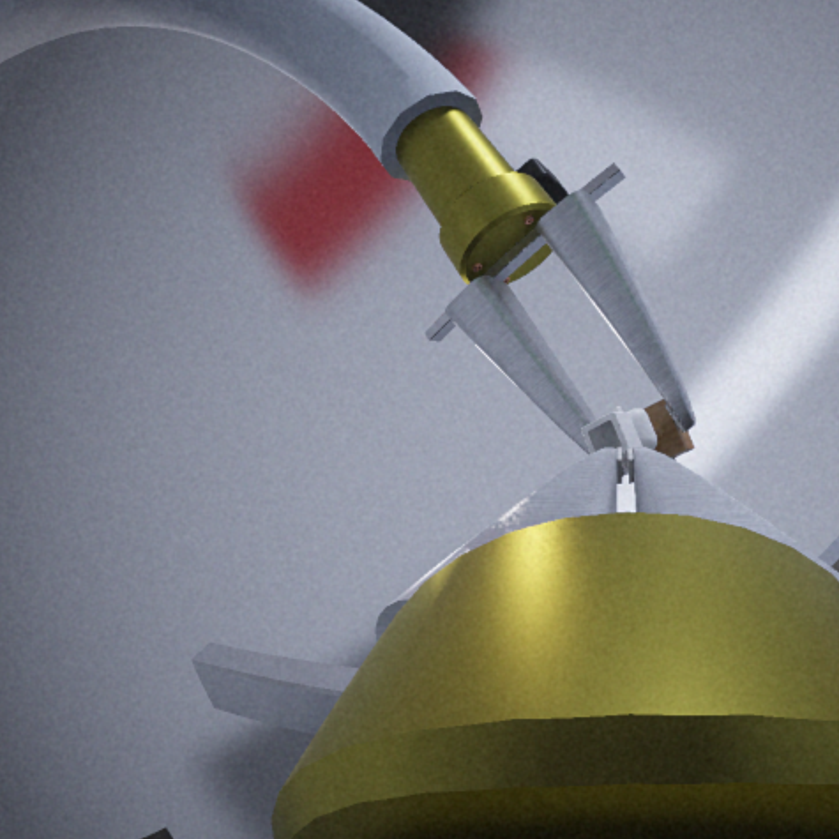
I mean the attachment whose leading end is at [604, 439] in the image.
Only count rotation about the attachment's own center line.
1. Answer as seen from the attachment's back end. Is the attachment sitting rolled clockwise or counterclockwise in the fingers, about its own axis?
Counterclockwise
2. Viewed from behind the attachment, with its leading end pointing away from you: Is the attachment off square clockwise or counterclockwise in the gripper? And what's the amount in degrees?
11 degrees counterclockwise
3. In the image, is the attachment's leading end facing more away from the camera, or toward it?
Toward
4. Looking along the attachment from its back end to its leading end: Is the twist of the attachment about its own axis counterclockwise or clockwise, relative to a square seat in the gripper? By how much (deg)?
11 degrees counterclockwise
